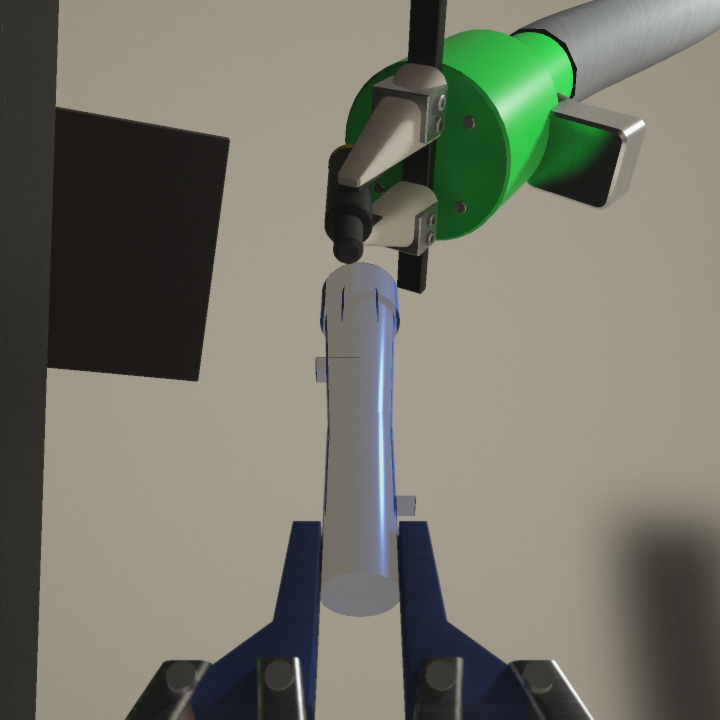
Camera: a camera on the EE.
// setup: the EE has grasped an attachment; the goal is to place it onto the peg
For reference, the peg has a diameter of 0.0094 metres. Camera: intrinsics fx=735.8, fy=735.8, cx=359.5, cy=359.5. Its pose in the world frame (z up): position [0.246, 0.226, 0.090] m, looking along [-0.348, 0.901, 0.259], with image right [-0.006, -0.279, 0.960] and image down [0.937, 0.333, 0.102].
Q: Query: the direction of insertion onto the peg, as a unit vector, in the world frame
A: [-0.83, 0.54, 0.14]
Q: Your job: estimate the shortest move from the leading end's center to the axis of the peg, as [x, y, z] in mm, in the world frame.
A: [1.2, 2.6, -2.9]
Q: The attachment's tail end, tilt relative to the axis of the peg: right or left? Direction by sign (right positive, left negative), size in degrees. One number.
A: -0.3
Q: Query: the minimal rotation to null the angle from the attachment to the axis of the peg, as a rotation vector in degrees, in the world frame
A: [0, 1, -5]
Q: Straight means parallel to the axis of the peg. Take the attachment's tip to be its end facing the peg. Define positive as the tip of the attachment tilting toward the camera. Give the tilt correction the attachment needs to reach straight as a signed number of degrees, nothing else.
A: -5.0
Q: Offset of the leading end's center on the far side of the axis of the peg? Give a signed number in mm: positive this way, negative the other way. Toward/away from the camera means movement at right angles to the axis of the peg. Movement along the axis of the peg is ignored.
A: -2
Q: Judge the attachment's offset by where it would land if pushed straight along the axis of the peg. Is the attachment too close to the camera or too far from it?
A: Too close
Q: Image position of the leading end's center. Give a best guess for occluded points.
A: [360, 293]
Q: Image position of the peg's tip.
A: [348, 252]
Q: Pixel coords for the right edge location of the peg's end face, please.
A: [358, 252]
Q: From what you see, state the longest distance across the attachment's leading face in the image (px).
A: 76 px
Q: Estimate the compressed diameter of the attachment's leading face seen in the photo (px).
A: 62 px
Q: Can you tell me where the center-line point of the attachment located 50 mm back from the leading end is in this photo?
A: [360, 424]
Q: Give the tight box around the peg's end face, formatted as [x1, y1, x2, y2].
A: [337, 243, 358, 261]
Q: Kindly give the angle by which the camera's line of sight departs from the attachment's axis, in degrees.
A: 35.8 degrees
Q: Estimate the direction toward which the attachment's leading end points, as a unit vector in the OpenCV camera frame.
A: [0.00, -0.65, 0.76]
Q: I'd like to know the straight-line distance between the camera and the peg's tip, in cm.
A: 23.0 cm
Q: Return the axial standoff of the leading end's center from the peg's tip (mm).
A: 28 mm
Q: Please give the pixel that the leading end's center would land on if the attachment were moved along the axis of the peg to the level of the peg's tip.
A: [359, 246]
